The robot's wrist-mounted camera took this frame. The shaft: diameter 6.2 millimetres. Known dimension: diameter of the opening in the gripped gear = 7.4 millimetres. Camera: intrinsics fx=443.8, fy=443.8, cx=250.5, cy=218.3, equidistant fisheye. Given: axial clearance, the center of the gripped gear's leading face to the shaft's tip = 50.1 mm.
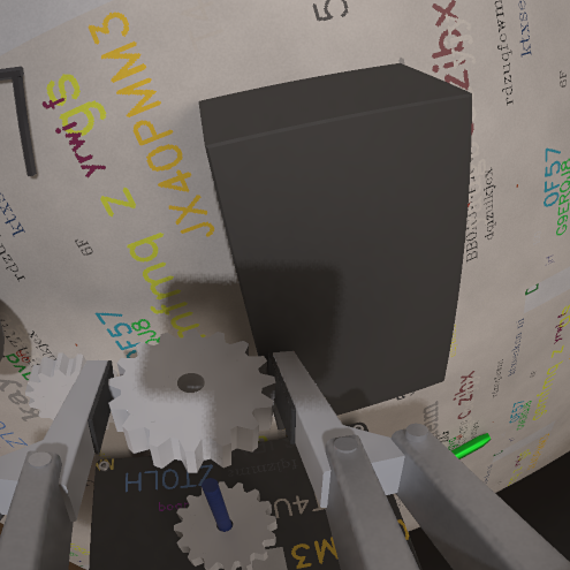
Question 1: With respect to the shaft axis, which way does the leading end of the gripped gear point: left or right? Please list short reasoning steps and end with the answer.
Leading end at (193, 405)
10 mm back along its center line: (190, 381)
If it were straight, that would be at (186, 383)
The difference has a component of 4.5 px right
At about 3.78 px/mm, that's 4.5 / 3.78 = 1.2 mm
Its tail end leans asin(1.2 / 10) = 7° that way, so its leading end points left
Answer: left

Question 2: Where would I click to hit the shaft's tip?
(209, 485)

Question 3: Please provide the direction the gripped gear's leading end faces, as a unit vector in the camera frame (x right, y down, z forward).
[-0.02, 0.90, 0.43]

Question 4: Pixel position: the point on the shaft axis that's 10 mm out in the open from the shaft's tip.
(205, 473)

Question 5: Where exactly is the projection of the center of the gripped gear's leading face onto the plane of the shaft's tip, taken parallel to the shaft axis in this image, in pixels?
(217, 484)

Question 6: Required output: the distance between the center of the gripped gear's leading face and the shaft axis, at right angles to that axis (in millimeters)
2.8 mm
